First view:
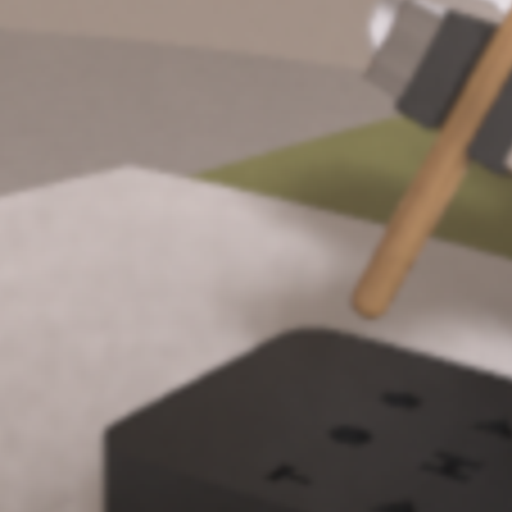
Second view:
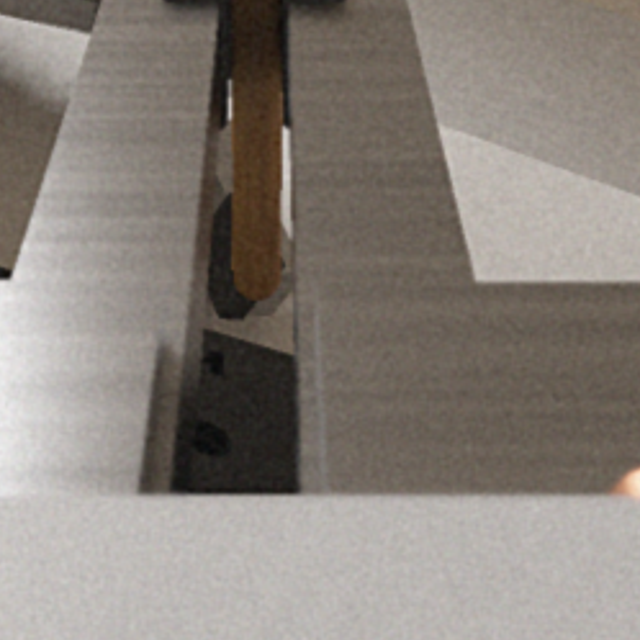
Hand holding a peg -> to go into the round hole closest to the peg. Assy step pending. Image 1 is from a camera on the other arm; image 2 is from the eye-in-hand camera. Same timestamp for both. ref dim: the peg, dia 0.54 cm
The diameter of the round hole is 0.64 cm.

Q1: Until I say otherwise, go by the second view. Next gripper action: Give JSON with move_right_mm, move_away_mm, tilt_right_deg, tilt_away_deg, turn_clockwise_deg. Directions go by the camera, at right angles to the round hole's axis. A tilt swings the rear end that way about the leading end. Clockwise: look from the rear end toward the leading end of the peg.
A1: {"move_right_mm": 0.2, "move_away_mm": -0.4, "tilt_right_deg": 18, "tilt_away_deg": 13, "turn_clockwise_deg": 0}
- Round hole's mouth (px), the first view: (350, 435)
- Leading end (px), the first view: (361, 315)
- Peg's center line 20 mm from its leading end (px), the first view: (432, 188)
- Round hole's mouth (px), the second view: (205, 437)
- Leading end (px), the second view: (257, 295)
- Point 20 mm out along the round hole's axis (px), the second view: (265, 279)
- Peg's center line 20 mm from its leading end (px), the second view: (256, 133)
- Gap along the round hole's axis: 17.7 mm
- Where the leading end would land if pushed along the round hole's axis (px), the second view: (204, 435)
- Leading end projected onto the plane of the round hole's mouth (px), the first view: (349, 436)

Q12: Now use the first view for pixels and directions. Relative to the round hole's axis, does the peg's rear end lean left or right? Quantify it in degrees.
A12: 22° right

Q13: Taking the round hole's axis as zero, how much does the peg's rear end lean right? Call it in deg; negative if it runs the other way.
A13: 22
